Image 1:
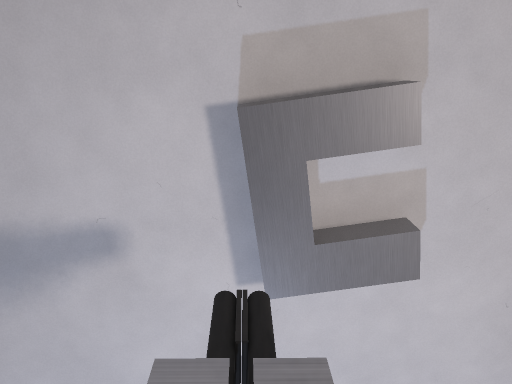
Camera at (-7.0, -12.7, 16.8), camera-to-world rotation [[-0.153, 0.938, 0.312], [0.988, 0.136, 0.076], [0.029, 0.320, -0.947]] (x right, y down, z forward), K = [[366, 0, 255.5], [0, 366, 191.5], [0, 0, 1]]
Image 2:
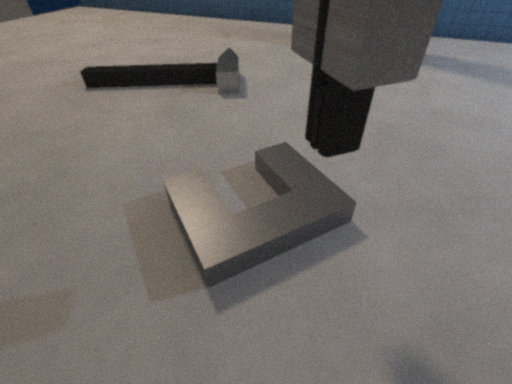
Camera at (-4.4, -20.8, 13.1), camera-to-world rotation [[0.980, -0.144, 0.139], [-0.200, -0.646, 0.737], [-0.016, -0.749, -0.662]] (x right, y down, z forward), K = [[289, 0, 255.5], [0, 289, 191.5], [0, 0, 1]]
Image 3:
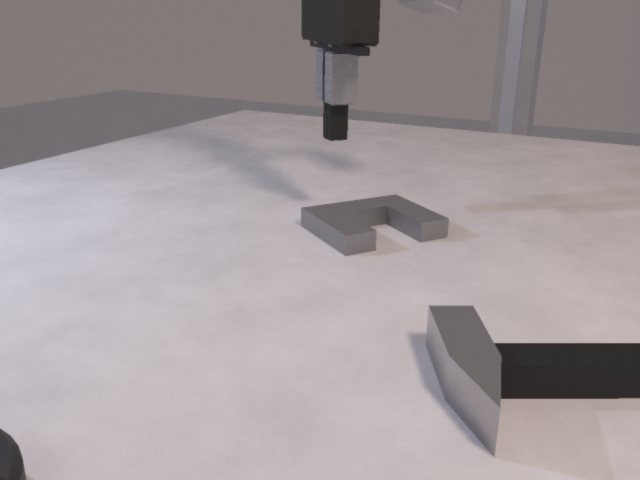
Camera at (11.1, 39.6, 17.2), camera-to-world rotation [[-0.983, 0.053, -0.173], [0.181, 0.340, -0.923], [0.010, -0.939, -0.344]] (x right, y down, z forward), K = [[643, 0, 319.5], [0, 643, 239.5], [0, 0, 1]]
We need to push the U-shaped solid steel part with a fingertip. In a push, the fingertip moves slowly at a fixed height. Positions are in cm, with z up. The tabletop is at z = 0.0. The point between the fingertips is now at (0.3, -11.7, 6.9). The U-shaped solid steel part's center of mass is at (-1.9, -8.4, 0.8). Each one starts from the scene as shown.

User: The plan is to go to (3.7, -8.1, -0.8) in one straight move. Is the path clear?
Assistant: No.

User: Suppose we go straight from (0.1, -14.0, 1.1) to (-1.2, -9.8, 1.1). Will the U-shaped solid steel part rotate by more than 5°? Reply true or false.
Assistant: false
